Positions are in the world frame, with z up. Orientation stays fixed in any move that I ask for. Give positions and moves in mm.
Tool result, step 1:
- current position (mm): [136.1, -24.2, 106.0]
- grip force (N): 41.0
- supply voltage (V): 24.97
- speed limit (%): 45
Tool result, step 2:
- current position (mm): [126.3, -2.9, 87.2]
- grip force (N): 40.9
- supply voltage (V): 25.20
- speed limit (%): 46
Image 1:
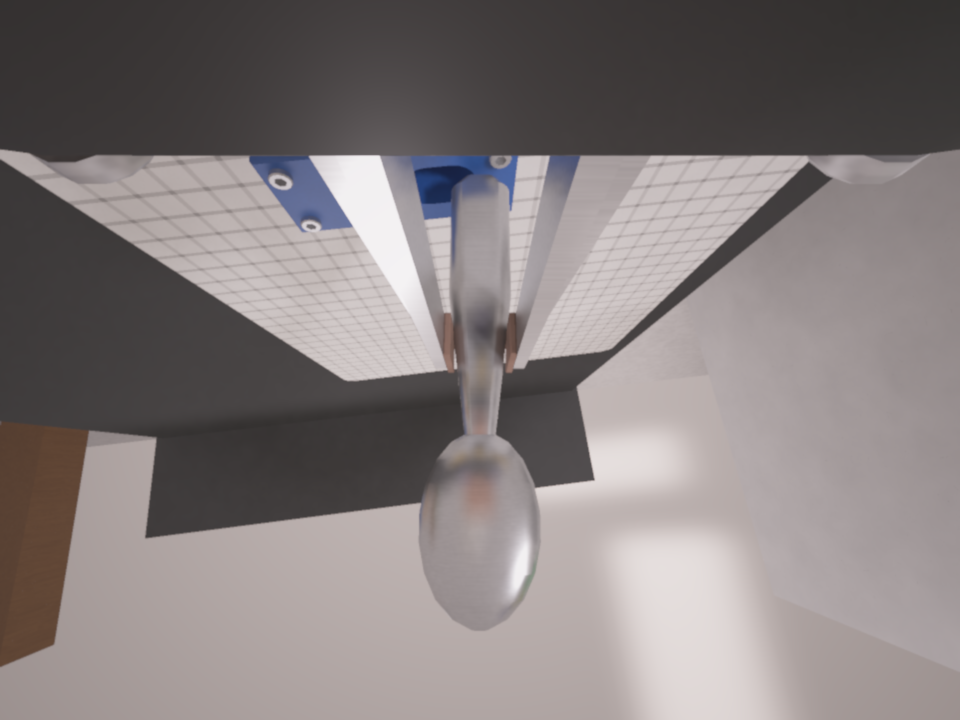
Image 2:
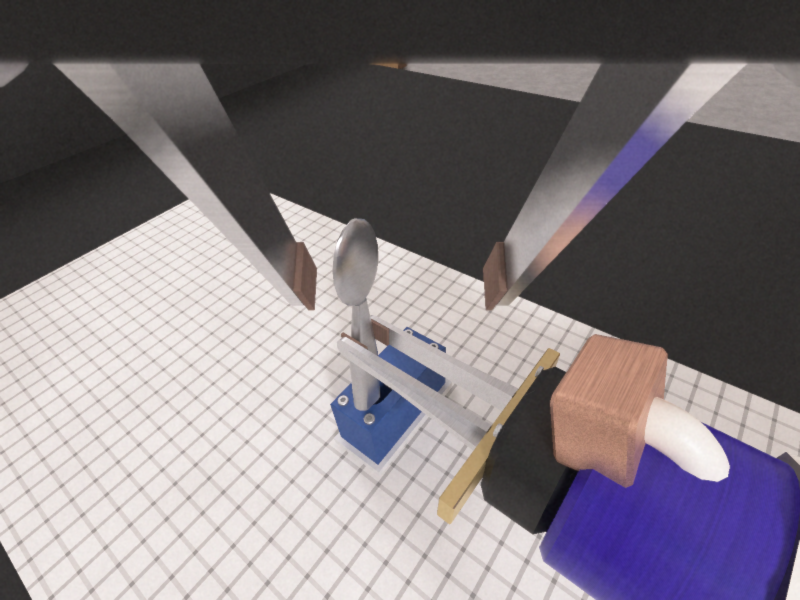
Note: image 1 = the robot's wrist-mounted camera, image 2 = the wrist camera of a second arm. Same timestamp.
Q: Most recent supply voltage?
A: 25.20 V
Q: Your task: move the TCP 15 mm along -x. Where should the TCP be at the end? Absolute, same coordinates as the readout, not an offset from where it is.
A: [111.3, -2.9, 87.2]
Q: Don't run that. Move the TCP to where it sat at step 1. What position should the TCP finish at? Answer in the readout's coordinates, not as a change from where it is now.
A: [136.1, -24.2, 106.0]
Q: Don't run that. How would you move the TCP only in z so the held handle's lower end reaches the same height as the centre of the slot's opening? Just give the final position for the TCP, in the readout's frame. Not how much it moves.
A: [126.3, -2.9, 84.5]
